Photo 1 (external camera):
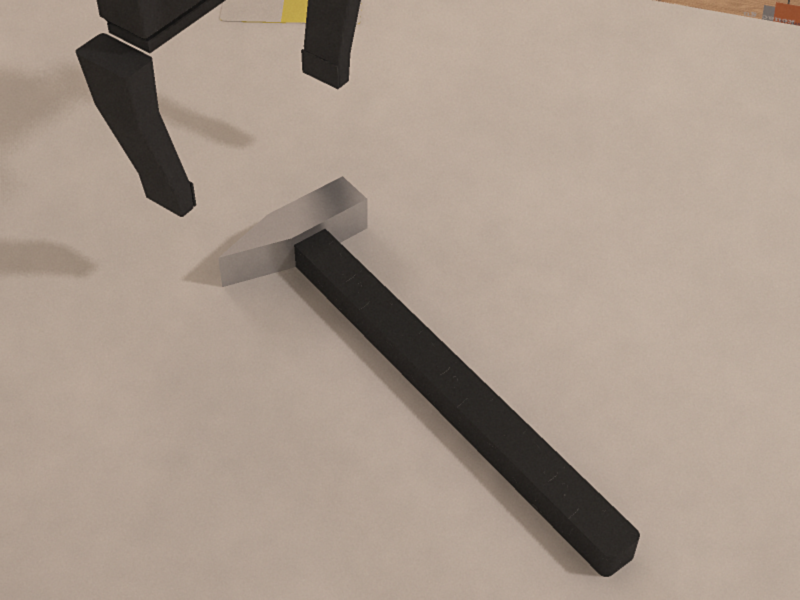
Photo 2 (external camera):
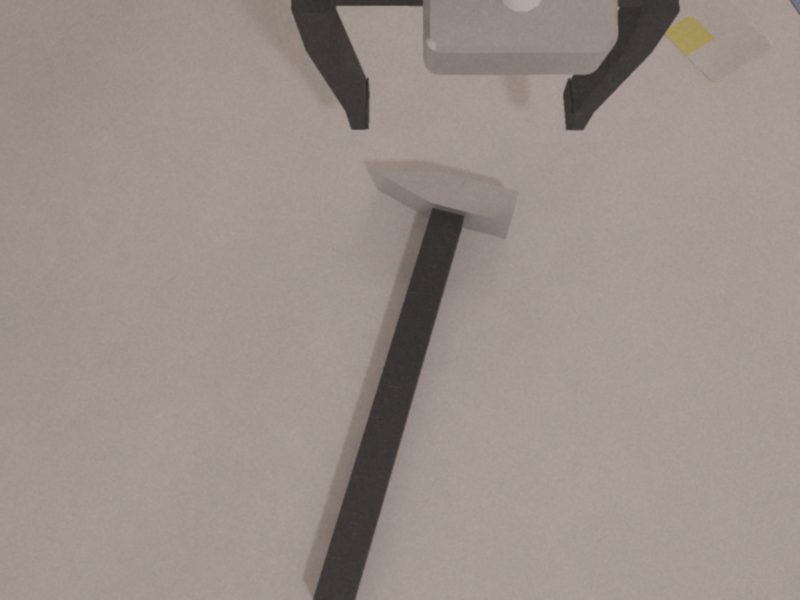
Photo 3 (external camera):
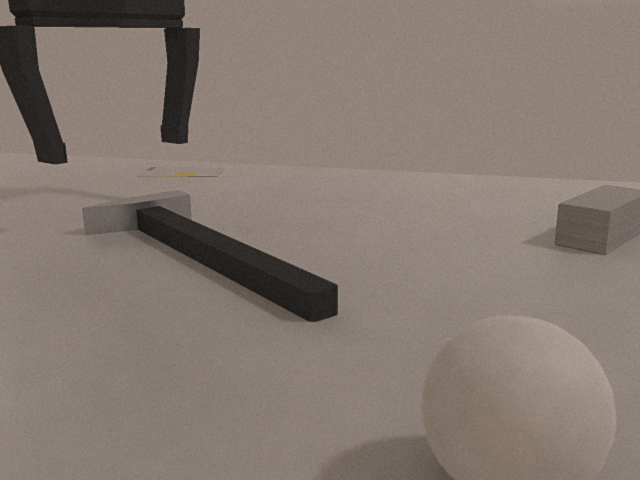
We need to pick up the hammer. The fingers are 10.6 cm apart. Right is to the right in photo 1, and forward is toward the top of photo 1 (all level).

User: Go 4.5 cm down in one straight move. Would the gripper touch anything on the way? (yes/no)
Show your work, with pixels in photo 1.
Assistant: Path of the gripper's tip: (252, 135) to (258, 202)
Height above the table: 5.4 cm to 0.9 cm
Nothing is in the way.
Answer: no
